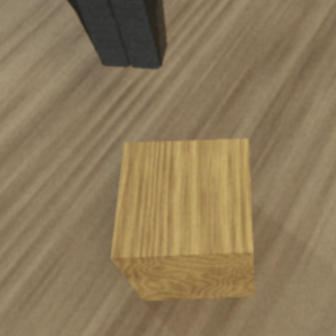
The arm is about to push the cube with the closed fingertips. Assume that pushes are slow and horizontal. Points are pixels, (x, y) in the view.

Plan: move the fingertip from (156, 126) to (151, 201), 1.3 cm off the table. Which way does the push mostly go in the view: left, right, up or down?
down

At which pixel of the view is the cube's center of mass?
(193, 223)

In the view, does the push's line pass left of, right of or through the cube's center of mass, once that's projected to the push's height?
Left of it

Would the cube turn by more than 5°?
Yes.
